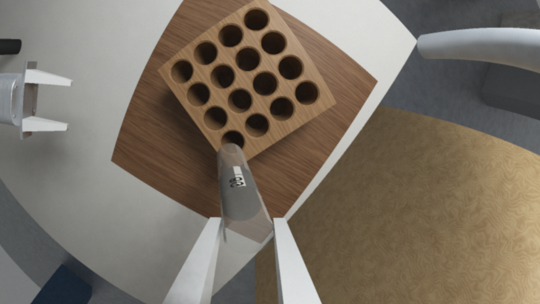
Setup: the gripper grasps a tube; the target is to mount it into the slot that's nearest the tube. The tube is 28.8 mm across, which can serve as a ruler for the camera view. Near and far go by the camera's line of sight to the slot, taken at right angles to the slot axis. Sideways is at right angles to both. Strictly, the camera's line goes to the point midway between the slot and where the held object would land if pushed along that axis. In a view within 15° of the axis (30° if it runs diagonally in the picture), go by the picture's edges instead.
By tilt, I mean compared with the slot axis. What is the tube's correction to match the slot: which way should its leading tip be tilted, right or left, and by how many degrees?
Right, 11 degrees
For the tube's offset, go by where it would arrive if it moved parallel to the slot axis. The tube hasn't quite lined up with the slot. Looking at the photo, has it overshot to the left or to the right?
It has overshot to the right.
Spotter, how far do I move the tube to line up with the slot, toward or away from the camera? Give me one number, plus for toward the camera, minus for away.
+5 mm
